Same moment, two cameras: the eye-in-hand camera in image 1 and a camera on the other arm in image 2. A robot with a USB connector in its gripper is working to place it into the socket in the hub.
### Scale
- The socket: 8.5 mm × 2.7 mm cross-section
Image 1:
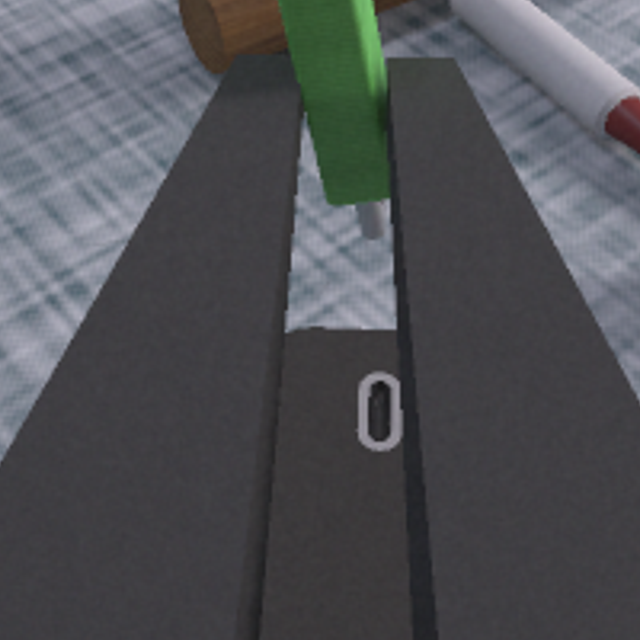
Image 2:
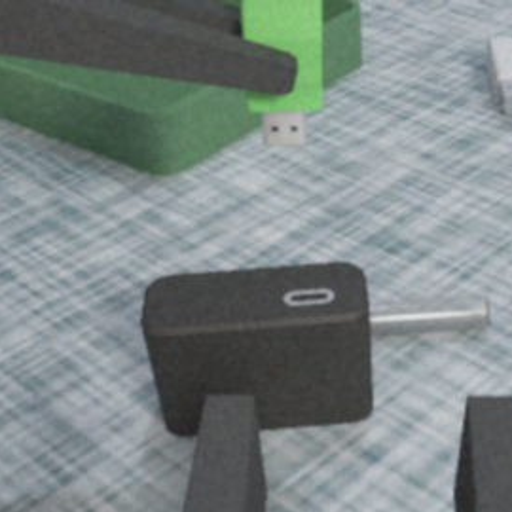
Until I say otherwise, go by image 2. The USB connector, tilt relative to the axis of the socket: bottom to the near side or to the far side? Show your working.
If it were straight, the USB connector would be seen about 64° from end-on
It's seen about 75° from end-on
Its back end leans 75 - 64 = 11° to the far side, so its bottom points to the near side
So: near side

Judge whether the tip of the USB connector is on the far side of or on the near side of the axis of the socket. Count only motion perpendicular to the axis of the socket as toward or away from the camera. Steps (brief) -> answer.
Image 2: bottom at [284, 144], socket at [308, 297]
Image 1: bottom at [373, 213], socket at [379, 410]
Let g be the gap along the axis, d the offset away from image 2's camera, and s the offset to the right in image 2
s ≈ -2.0 mm
In image 2 it looks 29.3 mm out along the axis: 0.82 g + 0.57 d = 29.3
In image 1 it looks -1.5 mm across the axis (right is positive): -1.0 d - 0.04 s = -1.5
Solving: g = 34.6 mm, d = 1.6 mm
So: far side

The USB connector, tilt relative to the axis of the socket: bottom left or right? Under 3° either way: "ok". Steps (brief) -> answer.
Bottom at [284, 144]
20 mm back along its center line: [281, 33]
If it were straight, that would be at [274, 39]
The difference has a component of 8.2 px right
At about 5.56 px/mm, that's 8.2 / 5.56 = 1.5 mm
Its back end leans asin(1.5 / 20) = 4° that way, so its bottom points left
So: left

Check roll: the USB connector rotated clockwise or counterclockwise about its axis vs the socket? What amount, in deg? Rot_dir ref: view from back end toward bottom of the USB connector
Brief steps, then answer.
Across its bottom, its midline runs from [263, 145] to [305, 144]
Matched to the socket, that would run from [263, 144] to [305, 144]
So it's rolled about 2° counterclockwise
So: counterclockwise, 2°
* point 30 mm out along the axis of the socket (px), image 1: [388, 230]
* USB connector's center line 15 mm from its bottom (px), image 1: [347, 92]
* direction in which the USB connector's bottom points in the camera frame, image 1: [0.19, 0.83, 0.53]
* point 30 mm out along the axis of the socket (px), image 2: [297, 169]
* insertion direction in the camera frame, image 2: [0.04, 0.72, 0.69]
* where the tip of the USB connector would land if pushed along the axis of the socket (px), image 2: [299, 294]
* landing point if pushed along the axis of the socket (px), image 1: [366, 424]

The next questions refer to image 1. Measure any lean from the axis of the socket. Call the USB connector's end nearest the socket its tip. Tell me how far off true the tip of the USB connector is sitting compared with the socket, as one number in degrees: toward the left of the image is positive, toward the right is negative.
-11°

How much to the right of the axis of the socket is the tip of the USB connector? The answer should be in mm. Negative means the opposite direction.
-1.5

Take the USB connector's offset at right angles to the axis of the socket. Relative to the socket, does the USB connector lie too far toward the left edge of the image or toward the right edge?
It lies too far toward the left edge.

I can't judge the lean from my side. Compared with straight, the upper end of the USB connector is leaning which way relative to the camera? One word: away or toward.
away

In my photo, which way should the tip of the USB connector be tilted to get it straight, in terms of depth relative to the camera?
Away from the camera
